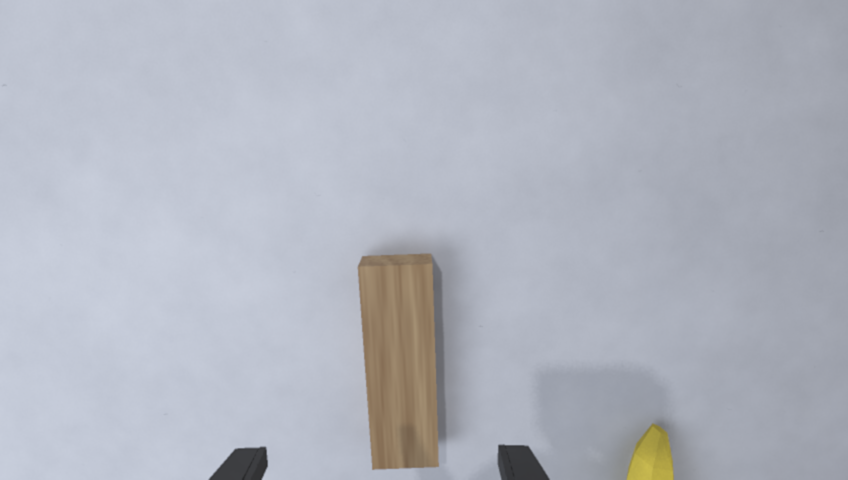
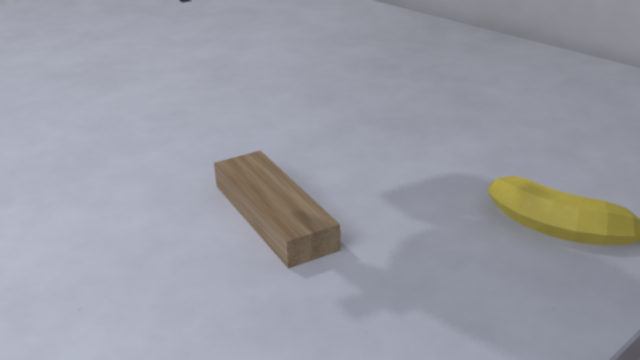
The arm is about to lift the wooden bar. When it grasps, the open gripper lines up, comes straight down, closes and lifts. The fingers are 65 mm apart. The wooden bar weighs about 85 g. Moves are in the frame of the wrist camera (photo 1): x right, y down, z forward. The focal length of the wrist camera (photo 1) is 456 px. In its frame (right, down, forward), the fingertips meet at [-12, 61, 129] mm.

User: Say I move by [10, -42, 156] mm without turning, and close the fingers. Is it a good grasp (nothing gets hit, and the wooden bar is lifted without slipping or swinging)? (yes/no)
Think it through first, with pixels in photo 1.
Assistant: Open fingertips: [368, 270] and [472, 270]
Their height above the table: 5 mm
Way in: a finger hits the wooden bar at [363, 284].
Answer: no
